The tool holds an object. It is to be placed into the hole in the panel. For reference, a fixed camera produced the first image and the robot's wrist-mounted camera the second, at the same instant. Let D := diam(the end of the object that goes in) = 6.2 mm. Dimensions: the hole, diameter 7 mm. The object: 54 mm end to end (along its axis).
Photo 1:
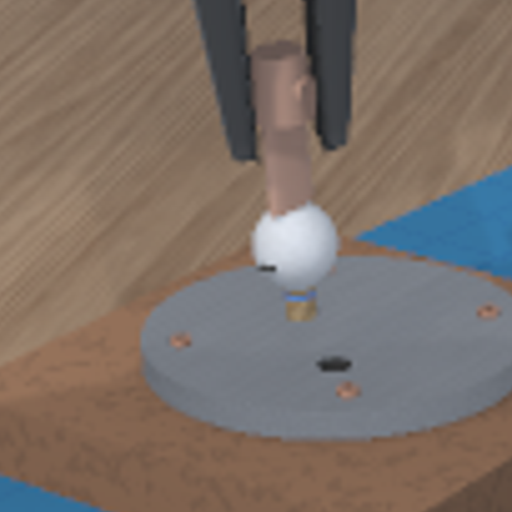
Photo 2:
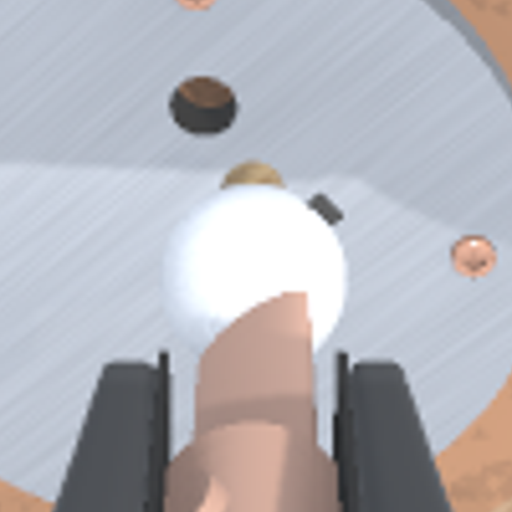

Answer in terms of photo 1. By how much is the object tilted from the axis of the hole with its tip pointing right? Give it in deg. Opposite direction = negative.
3
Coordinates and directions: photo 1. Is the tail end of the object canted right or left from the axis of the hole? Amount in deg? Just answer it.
3° left
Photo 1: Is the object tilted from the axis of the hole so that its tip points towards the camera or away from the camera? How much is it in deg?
2° away
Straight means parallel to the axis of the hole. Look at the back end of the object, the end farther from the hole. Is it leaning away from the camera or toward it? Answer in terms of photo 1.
Toward it
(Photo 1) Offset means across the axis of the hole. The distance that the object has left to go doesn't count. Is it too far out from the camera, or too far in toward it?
Too far out from the camera, 2 mm.
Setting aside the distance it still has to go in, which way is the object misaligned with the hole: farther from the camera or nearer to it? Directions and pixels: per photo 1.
Farther
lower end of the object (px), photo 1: (302, 315)
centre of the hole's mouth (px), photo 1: (334, 364)
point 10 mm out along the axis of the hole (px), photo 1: (333, 317)
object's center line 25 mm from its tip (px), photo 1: (290, 196)
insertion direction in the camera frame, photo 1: [0.04, 0.89, 0.45]
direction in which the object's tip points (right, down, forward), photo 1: [0.10, 0.87, 0.48]
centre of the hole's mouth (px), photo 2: (203, 106)
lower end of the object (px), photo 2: (252, 187)
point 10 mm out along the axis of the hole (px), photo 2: (194, 159)
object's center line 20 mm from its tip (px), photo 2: (252, 313)
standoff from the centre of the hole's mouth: 10 mm
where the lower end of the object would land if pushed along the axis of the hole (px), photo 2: (258, 135)
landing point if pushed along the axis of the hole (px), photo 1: (303, 360)
